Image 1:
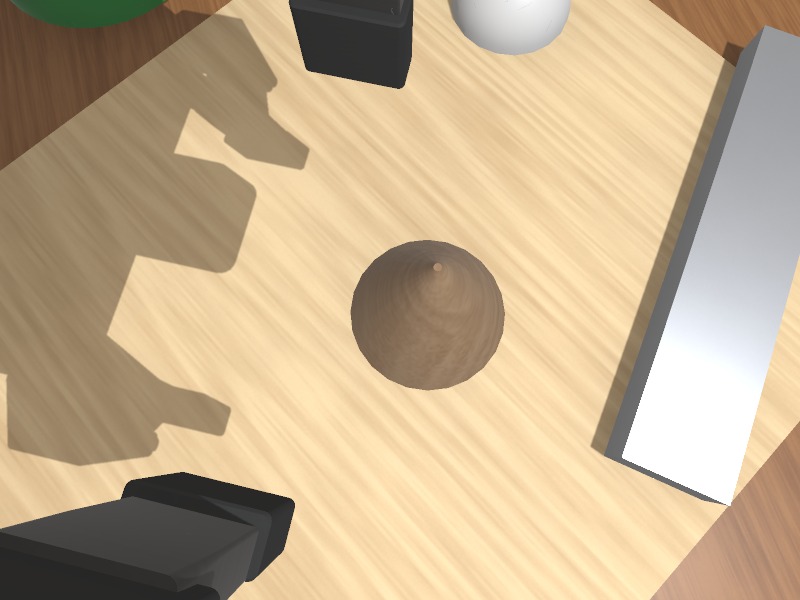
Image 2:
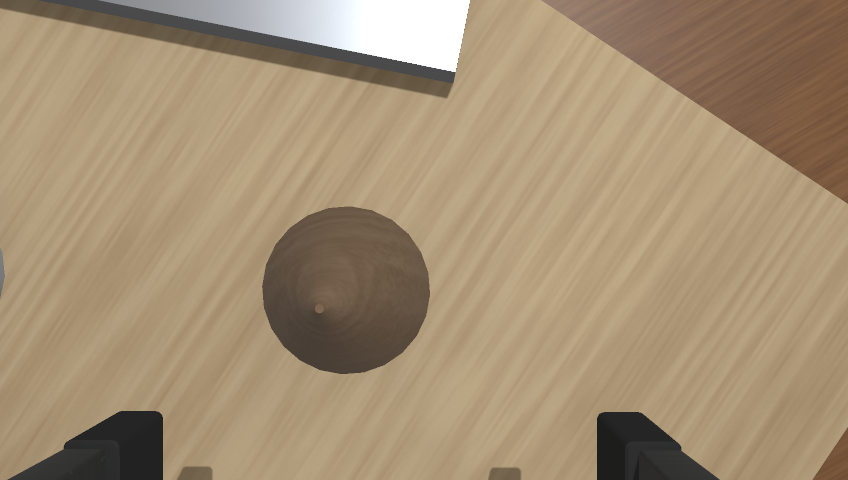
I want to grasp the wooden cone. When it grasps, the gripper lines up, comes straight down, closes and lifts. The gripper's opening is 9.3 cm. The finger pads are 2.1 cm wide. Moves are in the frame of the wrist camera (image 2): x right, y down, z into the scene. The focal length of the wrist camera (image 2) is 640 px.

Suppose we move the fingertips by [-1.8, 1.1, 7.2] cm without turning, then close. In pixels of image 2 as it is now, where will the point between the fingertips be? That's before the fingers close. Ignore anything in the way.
[340, 424]

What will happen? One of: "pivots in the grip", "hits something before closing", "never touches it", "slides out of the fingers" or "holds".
never touches it
